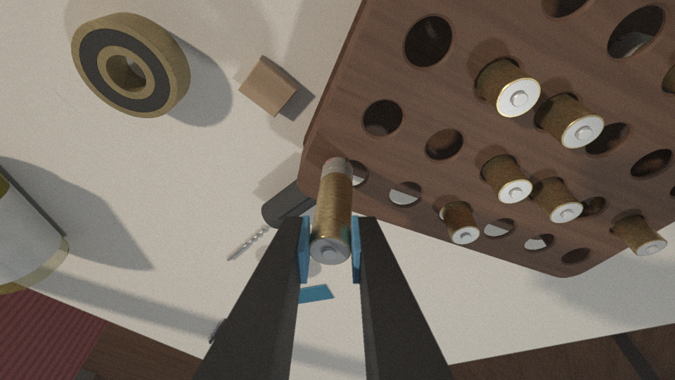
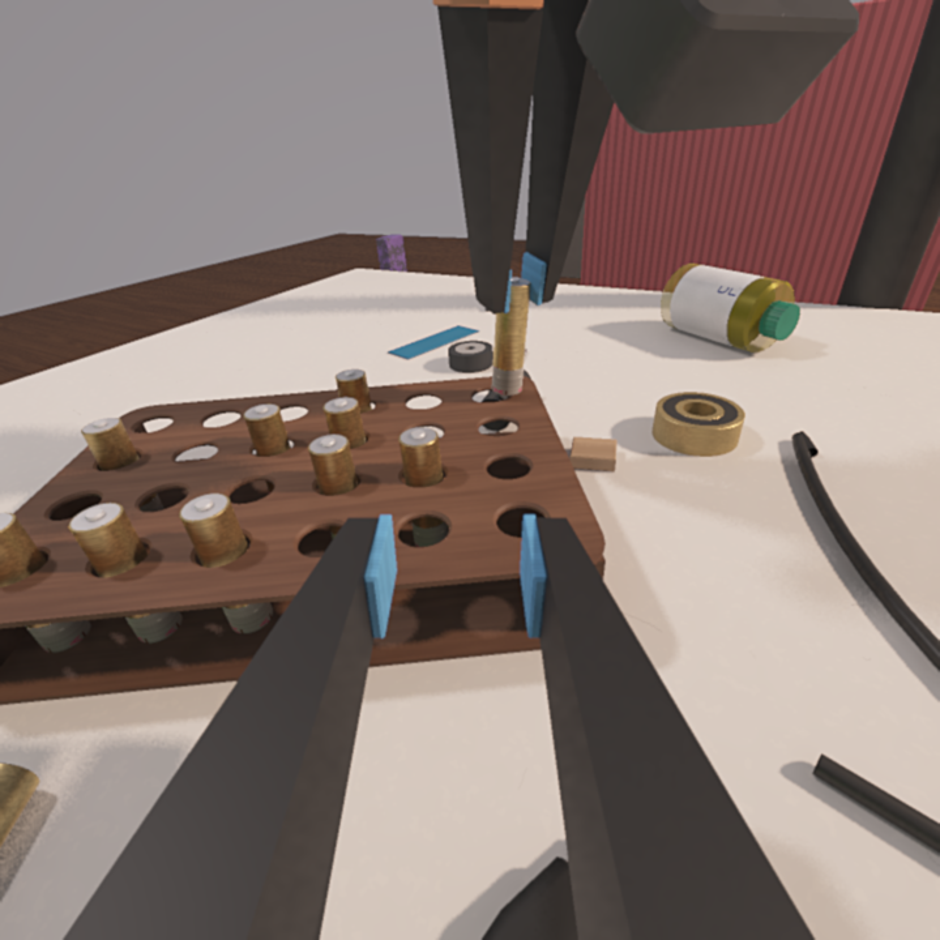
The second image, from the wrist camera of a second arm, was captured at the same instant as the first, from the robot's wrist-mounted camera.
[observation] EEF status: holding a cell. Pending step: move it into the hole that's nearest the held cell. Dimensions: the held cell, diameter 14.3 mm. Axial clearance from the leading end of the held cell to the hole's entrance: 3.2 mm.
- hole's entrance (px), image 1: (350, 175)
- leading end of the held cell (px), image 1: (337, 169)
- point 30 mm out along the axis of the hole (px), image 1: (352, 219)
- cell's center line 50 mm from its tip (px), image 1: (329, 251)
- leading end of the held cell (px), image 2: (506, 389)
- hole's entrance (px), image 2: (489, 394)
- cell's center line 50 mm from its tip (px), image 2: (514, 281)
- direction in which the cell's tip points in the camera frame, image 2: [-0.02, 0.82, 0.58]
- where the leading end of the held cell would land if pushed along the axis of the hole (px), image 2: (506, 395)
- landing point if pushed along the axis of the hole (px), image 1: (337, 165)

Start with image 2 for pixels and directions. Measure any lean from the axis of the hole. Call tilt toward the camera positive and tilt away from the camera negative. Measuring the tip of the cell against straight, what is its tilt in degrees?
-2°

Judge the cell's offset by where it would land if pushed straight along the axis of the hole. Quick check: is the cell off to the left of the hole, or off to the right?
It's off to the right.

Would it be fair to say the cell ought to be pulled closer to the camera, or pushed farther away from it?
pushed

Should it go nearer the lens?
No

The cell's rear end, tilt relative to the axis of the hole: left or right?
right

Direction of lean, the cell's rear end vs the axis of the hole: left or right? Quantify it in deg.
right, 5 degrees
